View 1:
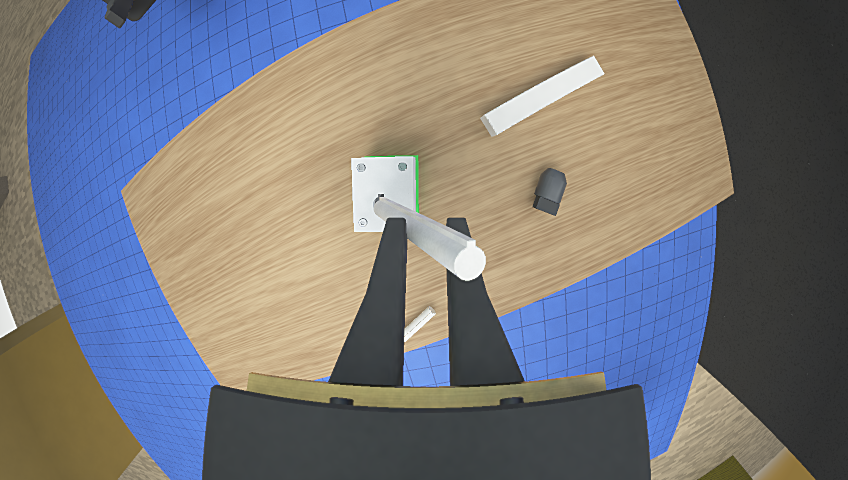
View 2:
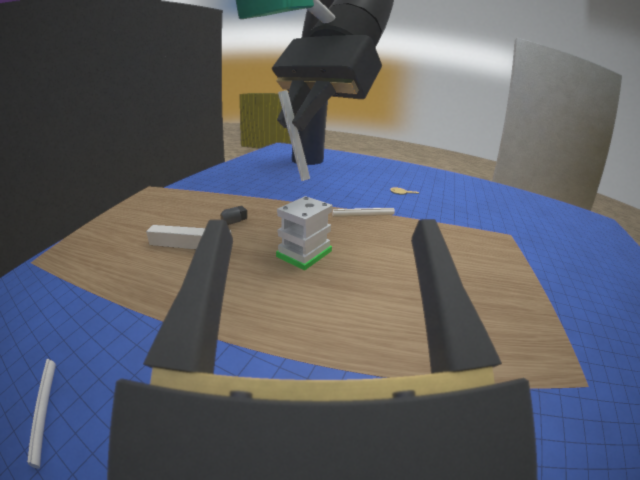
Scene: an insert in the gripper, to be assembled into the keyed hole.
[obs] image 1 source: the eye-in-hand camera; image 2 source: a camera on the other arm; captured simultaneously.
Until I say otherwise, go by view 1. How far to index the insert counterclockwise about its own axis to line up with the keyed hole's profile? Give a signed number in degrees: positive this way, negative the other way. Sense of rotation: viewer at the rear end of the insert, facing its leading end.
0
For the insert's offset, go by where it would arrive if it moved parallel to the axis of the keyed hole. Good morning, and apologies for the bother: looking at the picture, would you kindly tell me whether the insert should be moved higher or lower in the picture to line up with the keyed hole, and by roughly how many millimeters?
Lower, by 2 mm
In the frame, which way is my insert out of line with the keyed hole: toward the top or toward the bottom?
top
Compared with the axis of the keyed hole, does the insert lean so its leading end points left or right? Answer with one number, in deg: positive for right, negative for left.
-21
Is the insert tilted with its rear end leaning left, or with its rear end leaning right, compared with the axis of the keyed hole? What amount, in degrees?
21° right
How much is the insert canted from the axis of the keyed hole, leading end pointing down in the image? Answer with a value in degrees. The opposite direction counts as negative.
-1
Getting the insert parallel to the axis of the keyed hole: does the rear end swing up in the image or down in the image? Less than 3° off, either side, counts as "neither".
neither
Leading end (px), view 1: [381, 208]
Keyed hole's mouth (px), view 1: [381, 204]
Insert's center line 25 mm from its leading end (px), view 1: [396, 217]
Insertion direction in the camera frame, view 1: [0.01, -0.24, 0.97]
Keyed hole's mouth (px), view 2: [309, 205]
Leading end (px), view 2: [306, 179]
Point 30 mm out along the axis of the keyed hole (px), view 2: [310, 175]
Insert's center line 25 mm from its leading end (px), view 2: [299, 153]
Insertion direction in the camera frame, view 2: [-0.04, 0.87, 0.50]
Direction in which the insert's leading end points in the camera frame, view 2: [0.24, 0.93, 0.27]
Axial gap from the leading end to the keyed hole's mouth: 25 mm
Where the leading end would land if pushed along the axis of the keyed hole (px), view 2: [305, 204]
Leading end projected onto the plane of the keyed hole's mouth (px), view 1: [388, 201]
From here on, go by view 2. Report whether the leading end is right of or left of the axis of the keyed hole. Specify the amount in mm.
4 mm left
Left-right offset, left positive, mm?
4 mm
